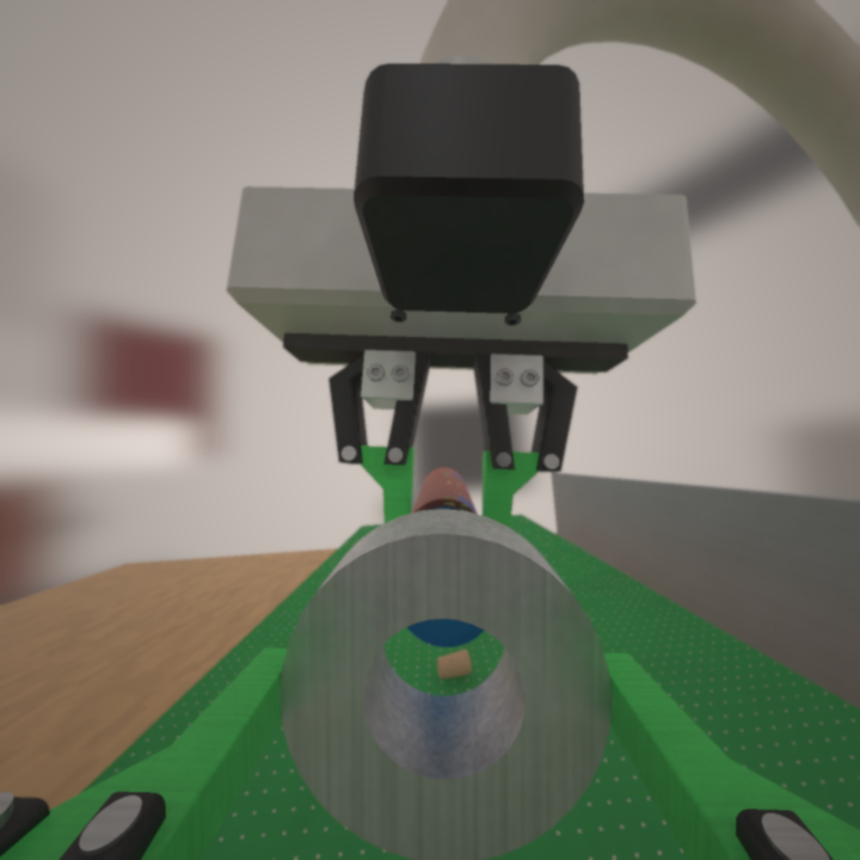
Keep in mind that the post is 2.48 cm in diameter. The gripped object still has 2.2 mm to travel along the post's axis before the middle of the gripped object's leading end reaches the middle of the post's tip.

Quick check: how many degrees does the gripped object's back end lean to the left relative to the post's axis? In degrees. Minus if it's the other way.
0

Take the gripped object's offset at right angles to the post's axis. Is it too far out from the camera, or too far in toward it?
Too far out from the camera, 8 mm.

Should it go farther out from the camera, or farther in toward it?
Farther in toward the camera, 8 mm.

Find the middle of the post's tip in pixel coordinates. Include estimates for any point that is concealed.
[446, 598]

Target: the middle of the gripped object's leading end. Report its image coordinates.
[443, 634]

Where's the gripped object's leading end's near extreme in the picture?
[442, 509]

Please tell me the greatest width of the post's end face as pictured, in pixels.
100 px

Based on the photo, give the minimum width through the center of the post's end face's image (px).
98 px

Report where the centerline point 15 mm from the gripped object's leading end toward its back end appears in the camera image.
[443, 688]

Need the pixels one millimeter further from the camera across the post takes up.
4.0

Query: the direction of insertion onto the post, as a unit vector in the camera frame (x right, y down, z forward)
[0.02, -0.01, 1.00]

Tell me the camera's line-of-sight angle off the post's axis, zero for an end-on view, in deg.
29°

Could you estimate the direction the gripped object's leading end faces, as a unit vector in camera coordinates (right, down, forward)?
[0.02, -0.01, 1.00]

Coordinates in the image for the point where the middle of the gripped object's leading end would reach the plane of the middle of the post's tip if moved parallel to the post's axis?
[443, 628]
